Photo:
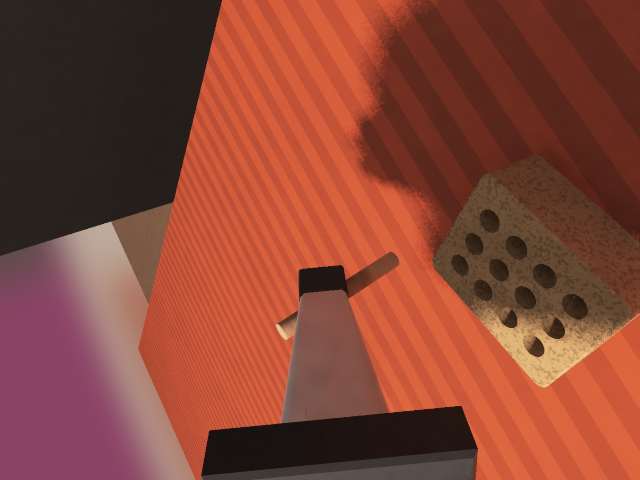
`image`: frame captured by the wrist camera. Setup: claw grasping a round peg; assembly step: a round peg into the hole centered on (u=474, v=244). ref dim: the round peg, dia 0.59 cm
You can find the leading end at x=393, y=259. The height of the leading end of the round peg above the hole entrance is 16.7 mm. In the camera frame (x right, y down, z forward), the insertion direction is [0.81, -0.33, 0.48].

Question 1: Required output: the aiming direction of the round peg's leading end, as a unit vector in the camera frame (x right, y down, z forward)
[0.79, -0.46, 0.40]

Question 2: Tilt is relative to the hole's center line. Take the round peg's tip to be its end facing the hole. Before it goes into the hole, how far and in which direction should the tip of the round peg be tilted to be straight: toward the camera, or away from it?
6° away from the camera

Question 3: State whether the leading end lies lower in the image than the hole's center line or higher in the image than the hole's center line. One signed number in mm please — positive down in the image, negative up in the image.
-7.3

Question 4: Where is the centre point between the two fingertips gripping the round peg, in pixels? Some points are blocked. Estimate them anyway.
x=323, y=298

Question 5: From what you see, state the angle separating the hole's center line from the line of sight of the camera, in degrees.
47

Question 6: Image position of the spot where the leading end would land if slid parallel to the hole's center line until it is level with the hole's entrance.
x=427, y=243

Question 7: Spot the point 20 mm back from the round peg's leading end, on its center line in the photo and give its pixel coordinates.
x=350, y=286

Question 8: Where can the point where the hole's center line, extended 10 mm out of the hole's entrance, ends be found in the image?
x=453, y=254

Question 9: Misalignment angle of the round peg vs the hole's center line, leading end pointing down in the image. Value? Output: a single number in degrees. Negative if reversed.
-7

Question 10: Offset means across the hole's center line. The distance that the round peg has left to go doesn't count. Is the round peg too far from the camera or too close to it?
Too far from the camera, by 21.7 mm.

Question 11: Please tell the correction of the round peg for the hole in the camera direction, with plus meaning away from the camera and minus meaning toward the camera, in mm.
-21.7 mm
